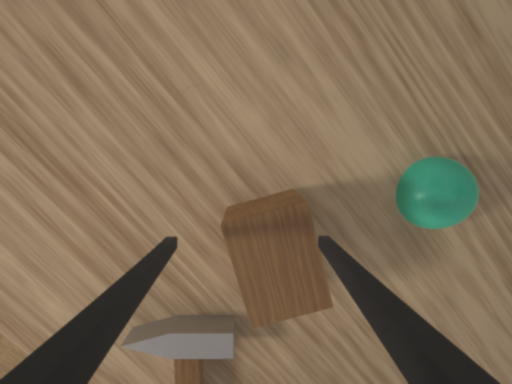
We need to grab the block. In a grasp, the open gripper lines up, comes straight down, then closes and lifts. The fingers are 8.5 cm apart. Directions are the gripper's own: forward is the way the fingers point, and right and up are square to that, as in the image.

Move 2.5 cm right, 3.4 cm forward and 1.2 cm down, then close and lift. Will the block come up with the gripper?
Yes.
